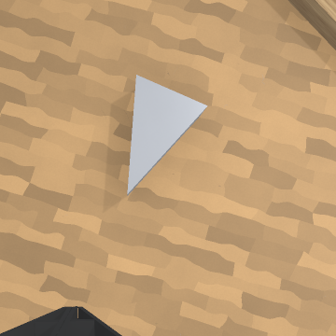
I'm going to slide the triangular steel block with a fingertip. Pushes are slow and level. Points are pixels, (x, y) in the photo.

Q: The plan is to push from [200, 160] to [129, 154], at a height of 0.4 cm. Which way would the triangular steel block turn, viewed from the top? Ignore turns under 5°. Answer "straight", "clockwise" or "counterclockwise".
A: clockwise
